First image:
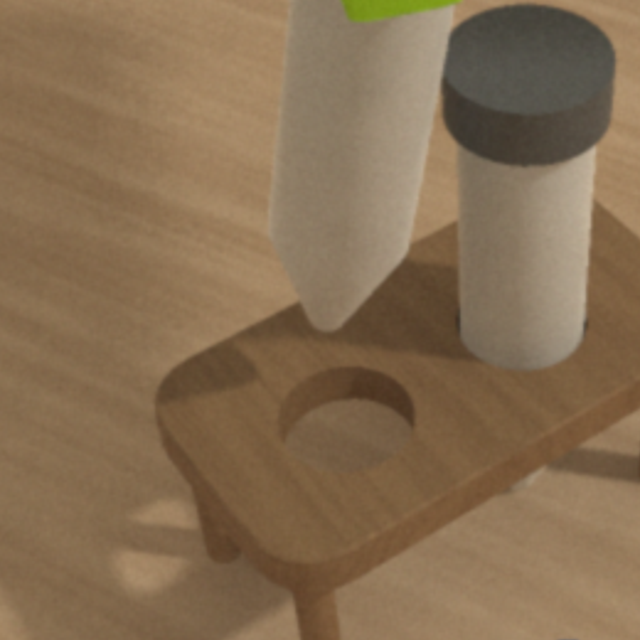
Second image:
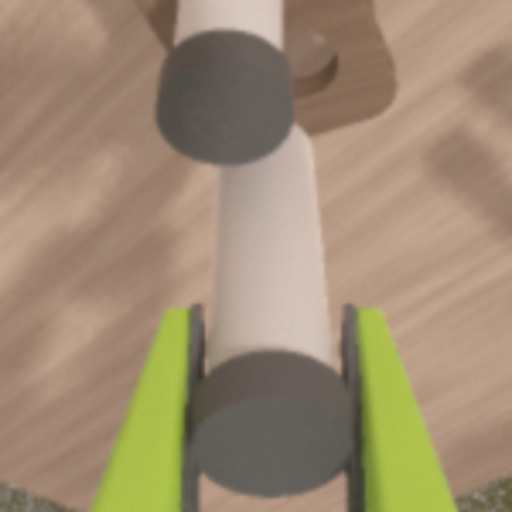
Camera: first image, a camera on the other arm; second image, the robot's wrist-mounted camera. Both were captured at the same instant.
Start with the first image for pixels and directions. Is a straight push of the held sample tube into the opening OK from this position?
No. Swing the held sample tube's tail end 10° left, pivoting on its tip. Shift the held sample tube 1 mm right and 5 mm to the near side. Then guide it straight in.
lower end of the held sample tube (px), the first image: [326, 318]
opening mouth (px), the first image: [346, 418]
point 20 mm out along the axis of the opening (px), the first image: [334, 303]
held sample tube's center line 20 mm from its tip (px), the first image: [344, 191]
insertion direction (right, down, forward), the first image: [-0.01, 0.64, 0.77]
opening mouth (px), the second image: [293, 64]
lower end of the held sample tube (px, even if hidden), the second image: [262, 110]
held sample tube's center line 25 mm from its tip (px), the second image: [265, 196]
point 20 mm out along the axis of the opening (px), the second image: [295, 139]
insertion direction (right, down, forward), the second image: [0.00, -0.73, 0.68]
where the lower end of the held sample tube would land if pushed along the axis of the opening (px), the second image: [263, 66]
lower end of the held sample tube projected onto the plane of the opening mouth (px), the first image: [333, 385]
